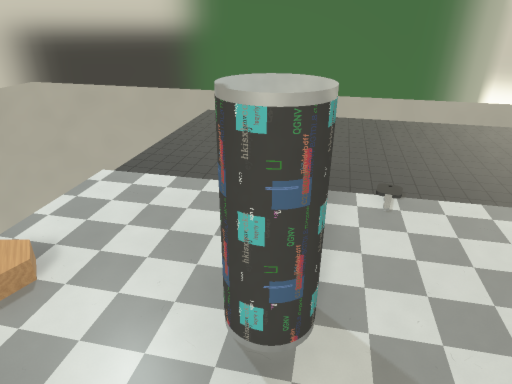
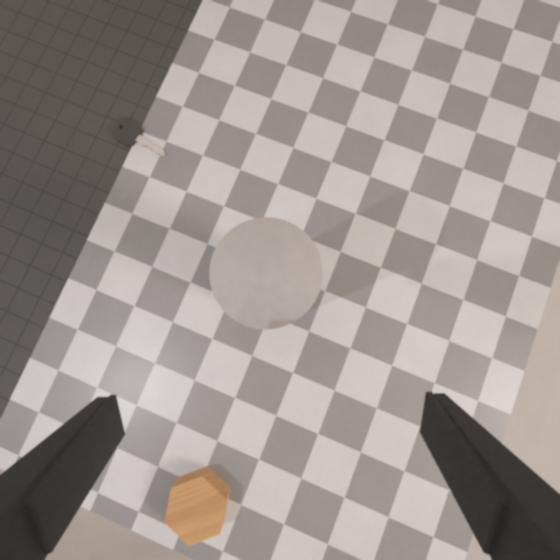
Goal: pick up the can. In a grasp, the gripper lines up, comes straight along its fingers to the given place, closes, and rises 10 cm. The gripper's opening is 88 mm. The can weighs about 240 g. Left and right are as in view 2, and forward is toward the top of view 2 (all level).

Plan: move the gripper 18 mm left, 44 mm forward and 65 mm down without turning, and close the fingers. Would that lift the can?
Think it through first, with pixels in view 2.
Open fingertips: [159, 286] and [327, 283]
Their height above the table: 117 mm
Way in: clear.
The fingers overlap it by 22 mm from their tips.
Width at the pads: 54 mm
Once gripped, the pads press on it about 5° from head-on.
Weight: about 240 g
Center of mass: [272, 285]
The pads can hold that.
Answer: Yes
